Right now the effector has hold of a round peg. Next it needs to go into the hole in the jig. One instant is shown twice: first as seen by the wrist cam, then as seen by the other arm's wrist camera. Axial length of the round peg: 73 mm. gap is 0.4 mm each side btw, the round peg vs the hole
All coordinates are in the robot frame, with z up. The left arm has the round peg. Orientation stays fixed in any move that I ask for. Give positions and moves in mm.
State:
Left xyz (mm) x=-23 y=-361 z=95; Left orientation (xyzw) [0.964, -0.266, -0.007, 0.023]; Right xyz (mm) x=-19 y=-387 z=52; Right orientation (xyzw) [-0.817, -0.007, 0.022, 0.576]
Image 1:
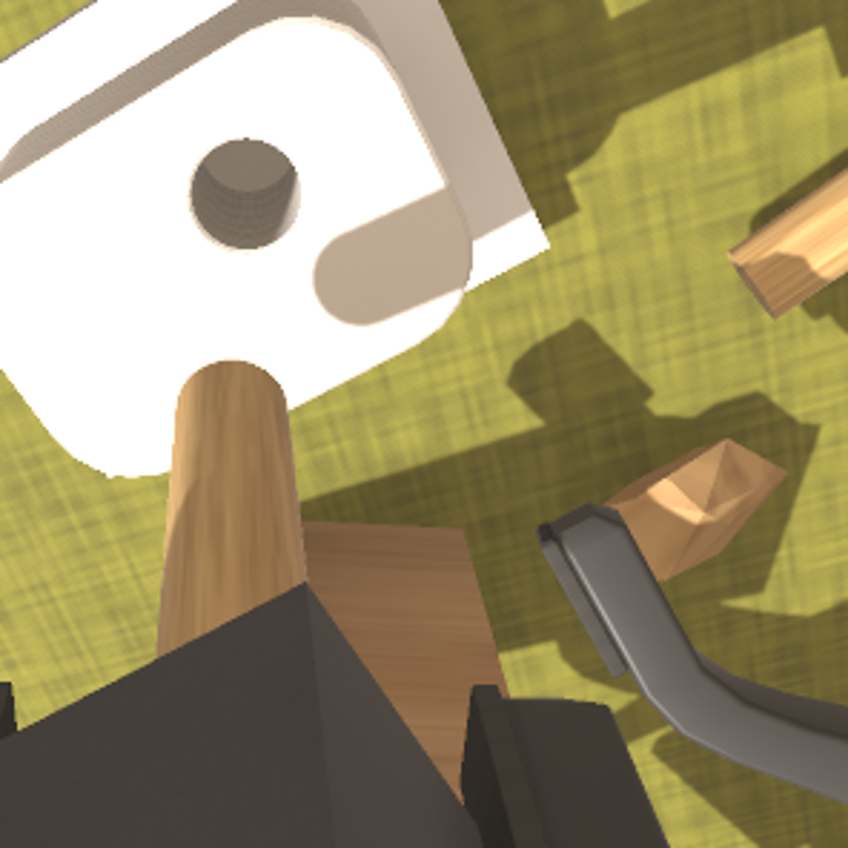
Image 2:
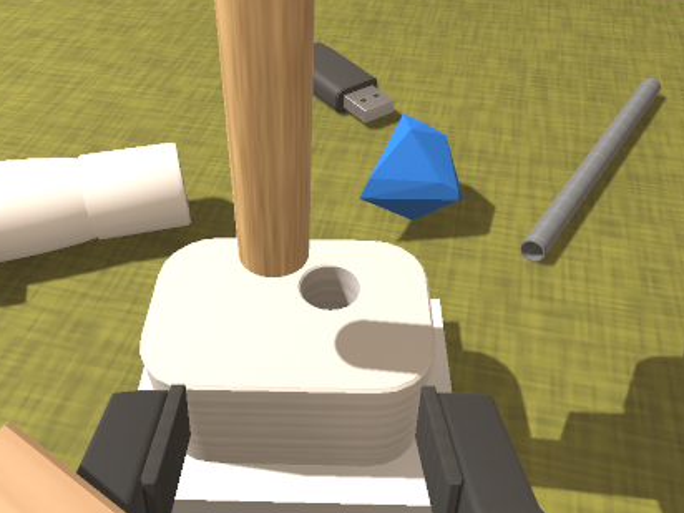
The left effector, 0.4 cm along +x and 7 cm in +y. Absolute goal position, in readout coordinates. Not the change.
x=-19 y=-291 z=95
